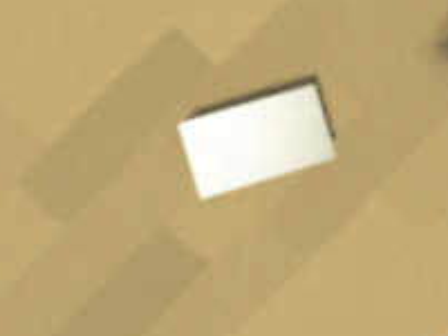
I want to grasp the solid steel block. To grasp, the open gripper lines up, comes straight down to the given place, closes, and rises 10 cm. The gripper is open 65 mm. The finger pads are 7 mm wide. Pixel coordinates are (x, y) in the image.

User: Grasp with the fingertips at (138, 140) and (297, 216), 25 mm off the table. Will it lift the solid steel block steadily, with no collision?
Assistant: No.
